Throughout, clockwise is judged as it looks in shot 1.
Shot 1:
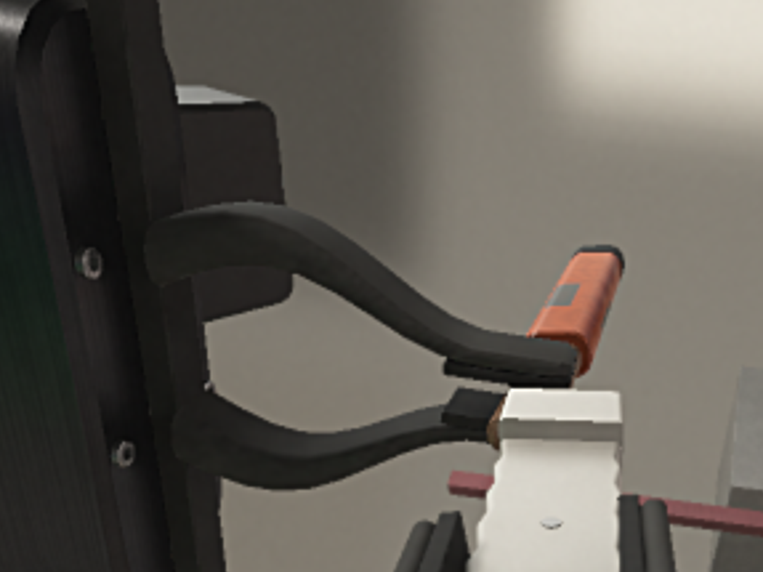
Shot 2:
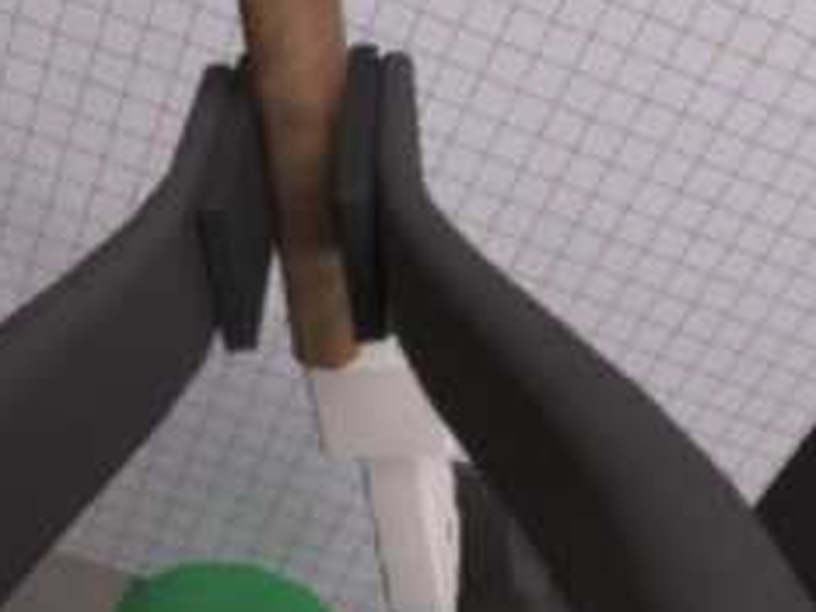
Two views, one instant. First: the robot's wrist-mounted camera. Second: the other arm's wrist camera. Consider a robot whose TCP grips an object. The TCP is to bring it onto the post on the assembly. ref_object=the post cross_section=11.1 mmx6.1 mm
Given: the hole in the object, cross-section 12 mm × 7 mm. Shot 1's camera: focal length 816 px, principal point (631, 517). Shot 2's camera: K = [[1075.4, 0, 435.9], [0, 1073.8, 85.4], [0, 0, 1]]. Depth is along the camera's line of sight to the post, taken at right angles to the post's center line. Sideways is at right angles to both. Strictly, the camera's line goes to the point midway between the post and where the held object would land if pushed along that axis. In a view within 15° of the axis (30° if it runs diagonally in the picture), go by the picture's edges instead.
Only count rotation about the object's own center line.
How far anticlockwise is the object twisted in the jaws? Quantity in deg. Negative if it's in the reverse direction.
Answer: -8
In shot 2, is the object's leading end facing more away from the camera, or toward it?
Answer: toward
